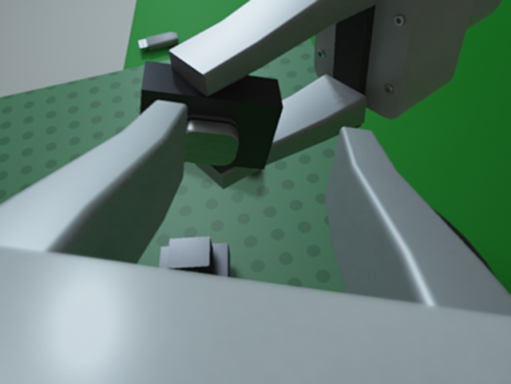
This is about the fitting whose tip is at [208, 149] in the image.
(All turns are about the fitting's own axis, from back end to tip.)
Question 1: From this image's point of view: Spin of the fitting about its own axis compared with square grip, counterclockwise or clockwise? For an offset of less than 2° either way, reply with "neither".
clockwise
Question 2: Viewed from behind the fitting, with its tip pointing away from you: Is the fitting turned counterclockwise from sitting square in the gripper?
yes
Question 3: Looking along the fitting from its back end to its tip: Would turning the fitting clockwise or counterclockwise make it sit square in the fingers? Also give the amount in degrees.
16° clockwise
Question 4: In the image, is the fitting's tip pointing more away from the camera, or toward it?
toward
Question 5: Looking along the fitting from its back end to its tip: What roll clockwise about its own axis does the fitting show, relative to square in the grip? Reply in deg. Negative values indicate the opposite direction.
-16
